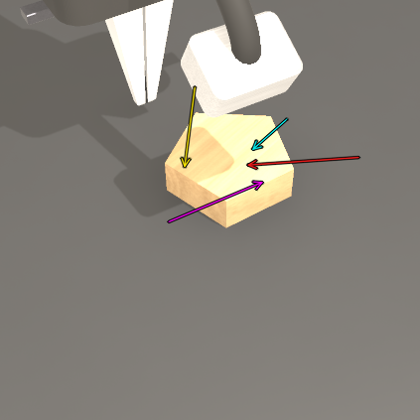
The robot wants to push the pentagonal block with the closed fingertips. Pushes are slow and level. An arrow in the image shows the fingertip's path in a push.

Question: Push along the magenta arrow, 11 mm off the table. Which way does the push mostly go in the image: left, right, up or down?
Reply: right

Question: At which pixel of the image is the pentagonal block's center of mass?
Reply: (230, 164)

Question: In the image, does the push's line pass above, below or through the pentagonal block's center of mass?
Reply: Below it

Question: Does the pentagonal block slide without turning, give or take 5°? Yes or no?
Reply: No
